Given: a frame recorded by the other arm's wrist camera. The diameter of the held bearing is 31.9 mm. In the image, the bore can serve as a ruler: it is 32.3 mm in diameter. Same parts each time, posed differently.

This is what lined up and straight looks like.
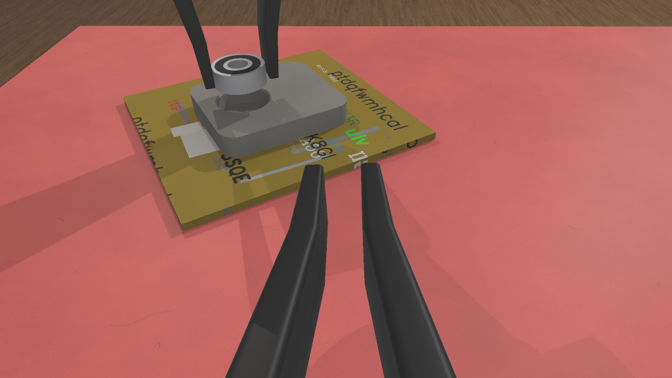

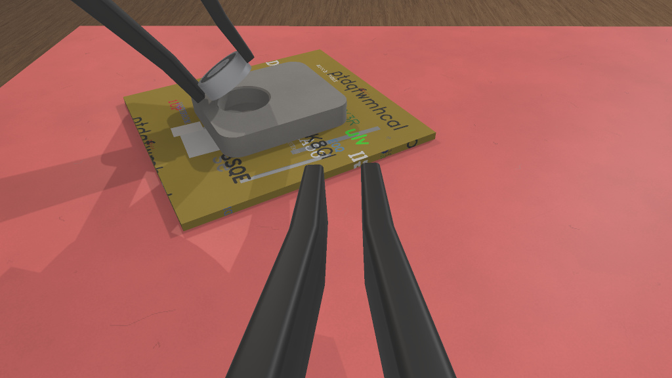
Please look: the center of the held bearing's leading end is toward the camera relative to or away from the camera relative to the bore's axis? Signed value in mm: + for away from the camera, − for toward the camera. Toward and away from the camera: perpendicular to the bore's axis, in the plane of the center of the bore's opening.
1.9
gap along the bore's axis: 10.5 mm

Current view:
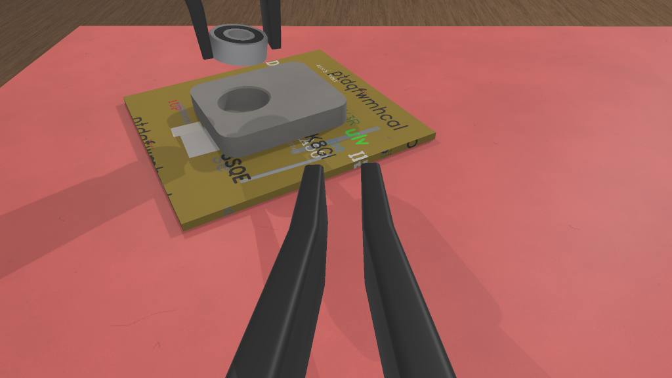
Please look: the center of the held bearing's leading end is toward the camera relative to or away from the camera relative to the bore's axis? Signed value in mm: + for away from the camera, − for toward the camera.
-5.3
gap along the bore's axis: 31.0 mm

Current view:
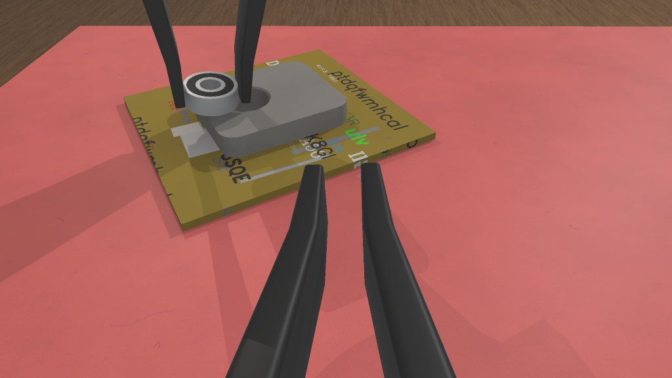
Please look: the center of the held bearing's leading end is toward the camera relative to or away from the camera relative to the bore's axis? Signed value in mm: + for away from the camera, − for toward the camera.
-3.0
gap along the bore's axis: 2.7 mm

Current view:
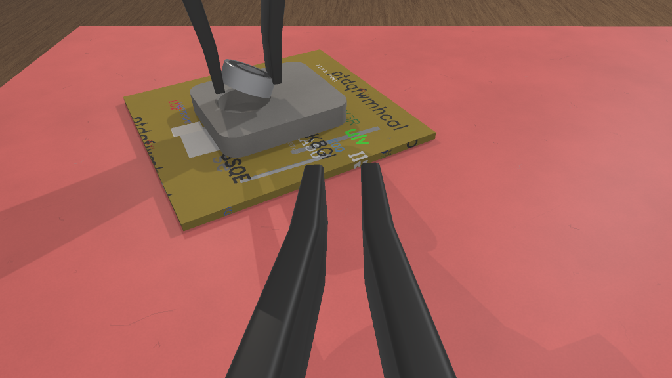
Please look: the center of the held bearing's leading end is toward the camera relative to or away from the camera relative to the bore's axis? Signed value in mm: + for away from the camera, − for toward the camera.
-4.0
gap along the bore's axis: 9.3 mm

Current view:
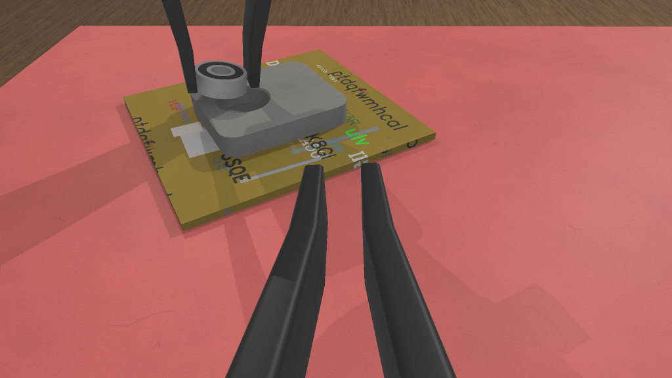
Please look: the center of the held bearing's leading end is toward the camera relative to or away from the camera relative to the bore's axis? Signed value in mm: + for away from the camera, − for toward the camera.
10.5
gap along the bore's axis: 4.0 mm

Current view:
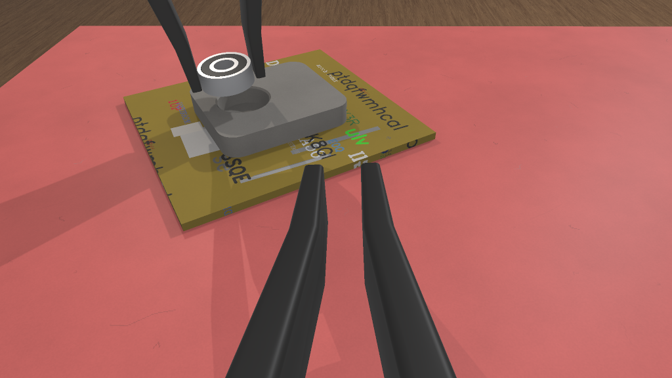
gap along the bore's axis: 11.9 mm

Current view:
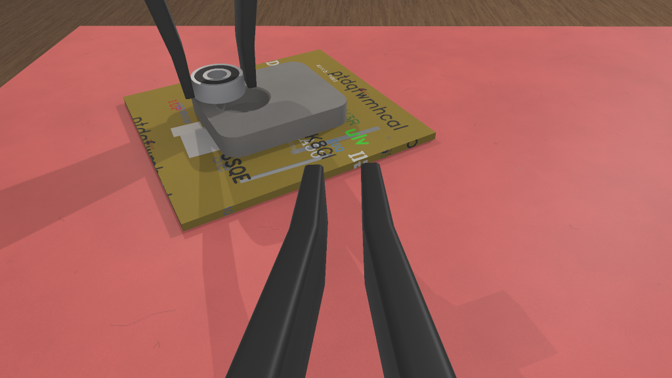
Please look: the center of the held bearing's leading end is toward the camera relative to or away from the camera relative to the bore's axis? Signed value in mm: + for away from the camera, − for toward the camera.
9.2
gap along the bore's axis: 2.2 mm
